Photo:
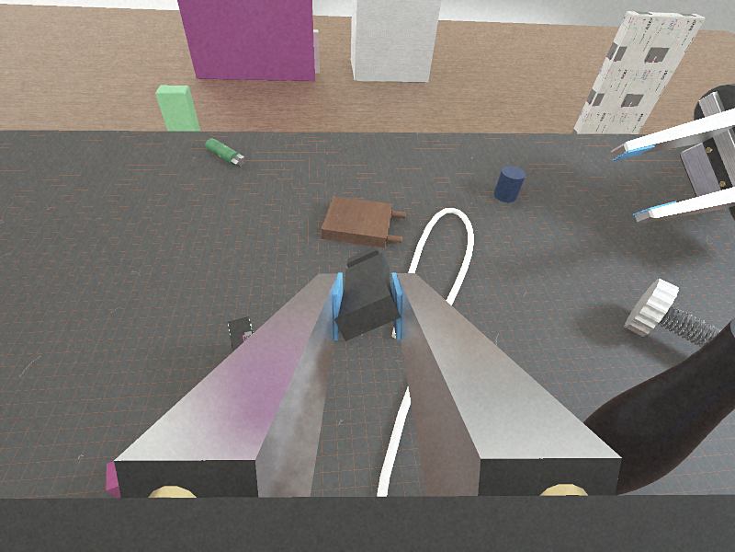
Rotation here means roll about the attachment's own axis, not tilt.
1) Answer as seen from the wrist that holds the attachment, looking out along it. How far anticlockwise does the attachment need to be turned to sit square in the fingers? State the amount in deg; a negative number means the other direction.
-25

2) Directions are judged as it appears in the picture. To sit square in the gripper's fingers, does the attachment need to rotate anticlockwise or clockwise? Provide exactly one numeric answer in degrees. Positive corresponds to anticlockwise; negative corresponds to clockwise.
-25

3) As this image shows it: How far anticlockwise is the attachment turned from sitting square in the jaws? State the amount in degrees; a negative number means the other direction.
25
